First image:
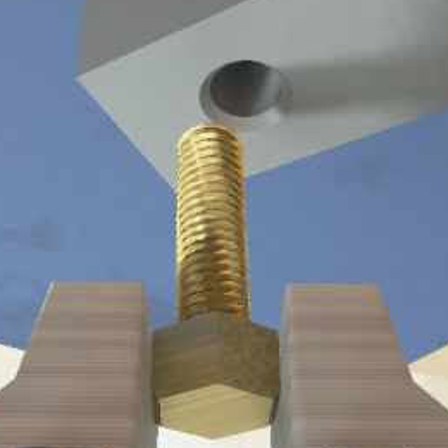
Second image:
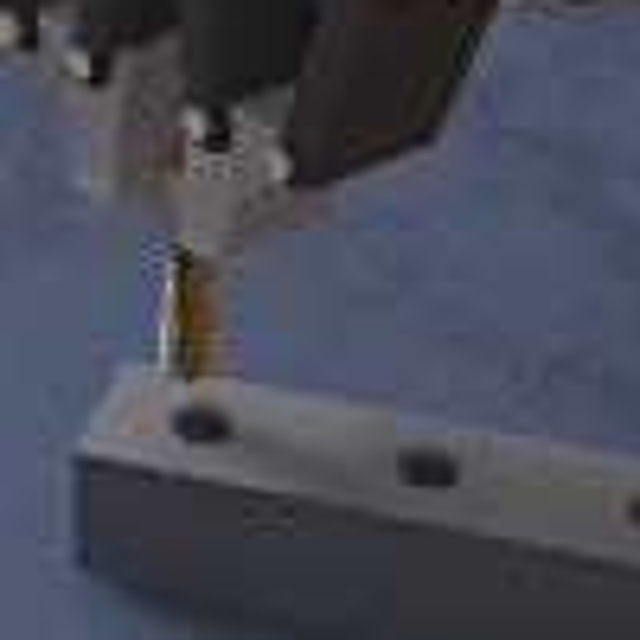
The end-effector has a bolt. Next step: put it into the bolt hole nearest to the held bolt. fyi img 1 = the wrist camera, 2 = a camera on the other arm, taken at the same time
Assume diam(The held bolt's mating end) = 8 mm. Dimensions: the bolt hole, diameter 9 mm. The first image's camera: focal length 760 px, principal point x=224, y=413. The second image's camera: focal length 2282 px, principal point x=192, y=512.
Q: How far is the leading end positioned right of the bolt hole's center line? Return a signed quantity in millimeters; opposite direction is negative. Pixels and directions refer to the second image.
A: -3.2

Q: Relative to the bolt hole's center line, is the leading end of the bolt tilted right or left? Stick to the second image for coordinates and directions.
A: Left

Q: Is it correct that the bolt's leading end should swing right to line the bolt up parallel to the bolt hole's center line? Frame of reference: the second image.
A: Yes

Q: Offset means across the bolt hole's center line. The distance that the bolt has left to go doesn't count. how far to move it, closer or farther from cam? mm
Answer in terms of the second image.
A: closer, 3.0 mm

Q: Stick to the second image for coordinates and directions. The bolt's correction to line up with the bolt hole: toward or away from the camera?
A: Toward

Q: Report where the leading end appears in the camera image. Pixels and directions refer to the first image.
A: x=209, y=147

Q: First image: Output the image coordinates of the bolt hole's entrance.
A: x=245, y=97

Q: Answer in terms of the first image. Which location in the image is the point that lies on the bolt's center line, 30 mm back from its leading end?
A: x=214, y=365

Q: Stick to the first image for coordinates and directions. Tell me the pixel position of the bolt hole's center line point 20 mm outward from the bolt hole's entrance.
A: x=247, y=231

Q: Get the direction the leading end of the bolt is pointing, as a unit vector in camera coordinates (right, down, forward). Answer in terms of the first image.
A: [-0.02, -0.90, 0.44]

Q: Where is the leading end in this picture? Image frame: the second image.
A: x=185, y=369

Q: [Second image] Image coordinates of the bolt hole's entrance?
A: x=205, y=422

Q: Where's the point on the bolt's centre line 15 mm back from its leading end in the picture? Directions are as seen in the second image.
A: x=192, y=284

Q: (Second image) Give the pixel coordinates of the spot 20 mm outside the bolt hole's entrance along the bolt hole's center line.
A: x=207, y=312

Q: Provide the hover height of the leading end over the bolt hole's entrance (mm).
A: 7.7 mm

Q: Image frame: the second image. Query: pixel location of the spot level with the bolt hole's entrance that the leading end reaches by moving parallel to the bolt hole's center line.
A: x=184, y=410

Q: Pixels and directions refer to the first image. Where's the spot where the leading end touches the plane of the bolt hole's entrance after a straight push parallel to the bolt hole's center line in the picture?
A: x=210, y=98
